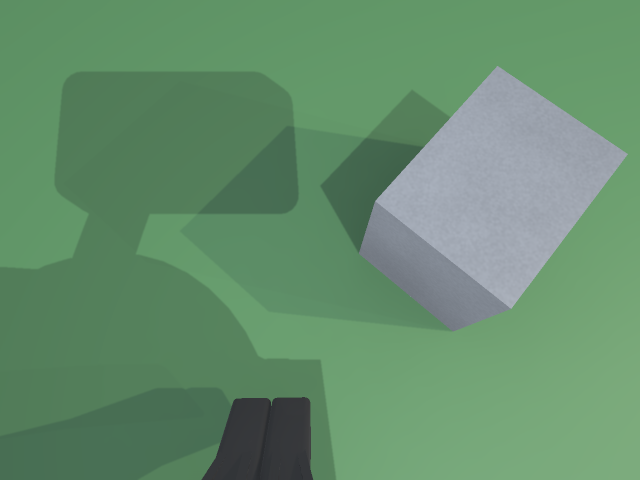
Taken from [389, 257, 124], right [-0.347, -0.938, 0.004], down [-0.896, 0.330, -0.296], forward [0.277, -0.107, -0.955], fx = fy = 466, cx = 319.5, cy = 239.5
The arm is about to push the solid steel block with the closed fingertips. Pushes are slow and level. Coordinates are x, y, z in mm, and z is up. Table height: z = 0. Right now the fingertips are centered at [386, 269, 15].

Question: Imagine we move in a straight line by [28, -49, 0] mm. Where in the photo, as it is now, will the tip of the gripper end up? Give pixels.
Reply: [425, 232]

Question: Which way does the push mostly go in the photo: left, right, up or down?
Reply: up

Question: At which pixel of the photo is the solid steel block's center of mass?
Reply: [473, 211]

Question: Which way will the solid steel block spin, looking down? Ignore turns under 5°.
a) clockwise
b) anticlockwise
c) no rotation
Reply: a
